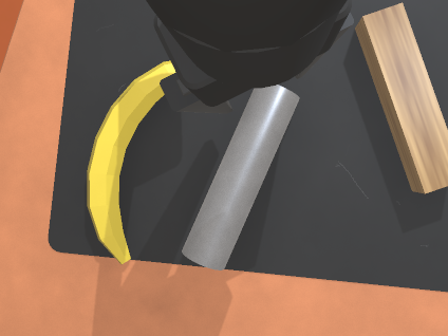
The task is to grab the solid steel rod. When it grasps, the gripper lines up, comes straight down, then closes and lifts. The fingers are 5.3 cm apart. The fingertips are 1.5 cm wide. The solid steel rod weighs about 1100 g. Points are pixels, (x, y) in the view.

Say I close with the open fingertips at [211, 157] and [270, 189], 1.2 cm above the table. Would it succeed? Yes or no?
Yes
